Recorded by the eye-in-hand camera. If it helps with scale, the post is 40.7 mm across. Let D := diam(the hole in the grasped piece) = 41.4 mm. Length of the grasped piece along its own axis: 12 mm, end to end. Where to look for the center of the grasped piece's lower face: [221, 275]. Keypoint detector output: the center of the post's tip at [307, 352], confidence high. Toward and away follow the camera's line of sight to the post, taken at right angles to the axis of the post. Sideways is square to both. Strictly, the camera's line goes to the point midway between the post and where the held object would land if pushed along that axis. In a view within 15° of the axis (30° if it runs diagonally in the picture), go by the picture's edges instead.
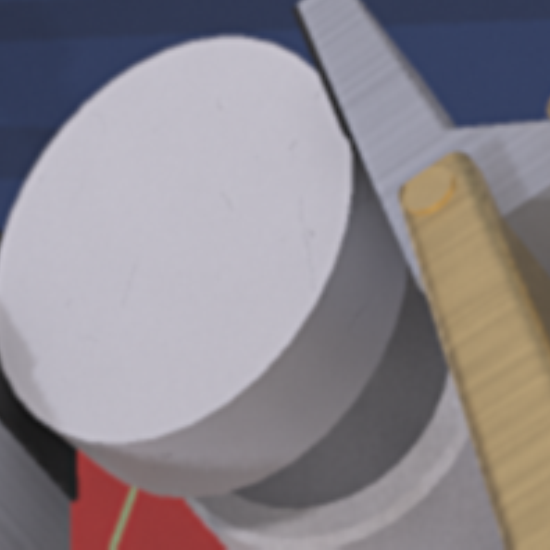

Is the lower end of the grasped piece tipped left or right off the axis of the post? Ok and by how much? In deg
6 degrees right
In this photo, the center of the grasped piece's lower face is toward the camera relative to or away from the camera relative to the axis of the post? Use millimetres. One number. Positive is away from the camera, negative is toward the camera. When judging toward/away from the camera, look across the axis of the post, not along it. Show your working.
Lower end at [221, 275], post at [307, 352]
Gap along the axis ≈ 14.0 mm
Pushed straight on, it lands at [277, 347]
Its miss has a component of 23.6 px away from the camera
Scale that way ≈ 7.61 px/mm
Offset = 23.6 / 7.61 = 3.1 mm
Answer: 3.1
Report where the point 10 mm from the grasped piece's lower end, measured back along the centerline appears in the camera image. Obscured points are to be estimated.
[170, 227]
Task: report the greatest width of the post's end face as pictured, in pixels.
357
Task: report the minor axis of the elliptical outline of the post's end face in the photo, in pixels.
302
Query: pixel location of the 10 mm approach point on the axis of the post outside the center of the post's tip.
[267, 300]
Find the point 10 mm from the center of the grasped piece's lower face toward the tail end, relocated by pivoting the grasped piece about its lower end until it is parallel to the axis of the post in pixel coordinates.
[177, 220]
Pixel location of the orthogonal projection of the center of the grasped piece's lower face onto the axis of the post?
[250, 279]
